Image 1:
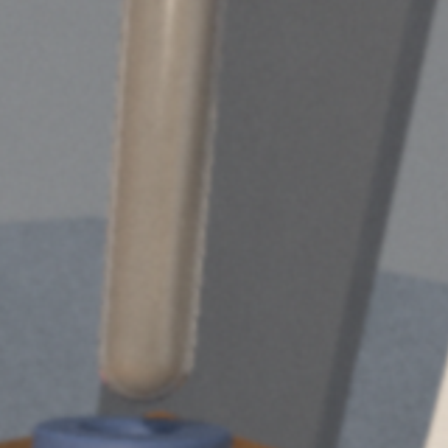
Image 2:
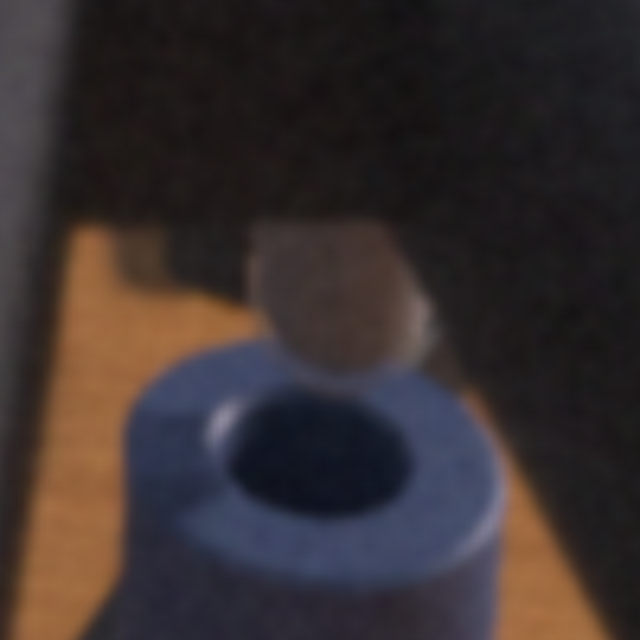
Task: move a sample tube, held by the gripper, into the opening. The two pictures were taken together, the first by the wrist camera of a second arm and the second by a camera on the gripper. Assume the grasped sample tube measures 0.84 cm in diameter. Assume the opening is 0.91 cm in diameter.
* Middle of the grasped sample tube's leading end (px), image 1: (141,402)
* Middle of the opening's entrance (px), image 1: (132,427)
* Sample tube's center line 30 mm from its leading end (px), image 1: (169,46)
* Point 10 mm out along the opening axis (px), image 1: (140,318)
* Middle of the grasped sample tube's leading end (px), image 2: (333,376)
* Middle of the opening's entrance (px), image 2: (311,450)
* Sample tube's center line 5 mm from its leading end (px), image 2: (337,289)
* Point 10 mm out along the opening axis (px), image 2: (317,273)
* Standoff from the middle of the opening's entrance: 3 mm
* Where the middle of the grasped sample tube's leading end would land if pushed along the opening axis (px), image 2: (331,421)
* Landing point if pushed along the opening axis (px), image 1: (139,430)
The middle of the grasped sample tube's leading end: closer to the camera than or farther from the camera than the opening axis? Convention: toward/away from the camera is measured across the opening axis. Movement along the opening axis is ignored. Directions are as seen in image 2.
Farther
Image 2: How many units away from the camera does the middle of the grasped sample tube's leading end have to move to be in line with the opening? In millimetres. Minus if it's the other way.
-2
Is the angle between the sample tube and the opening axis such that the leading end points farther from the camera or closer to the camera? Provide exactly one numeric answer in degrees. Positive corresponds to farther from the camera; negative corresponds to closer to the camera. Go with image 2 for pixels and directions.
0
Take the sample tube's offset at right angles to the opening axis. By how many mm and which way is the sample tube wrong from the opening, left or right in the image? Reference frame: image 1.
1 mm right
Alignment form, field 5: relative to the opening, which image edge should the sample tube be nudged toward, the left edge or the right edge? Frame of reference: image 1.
Left edge
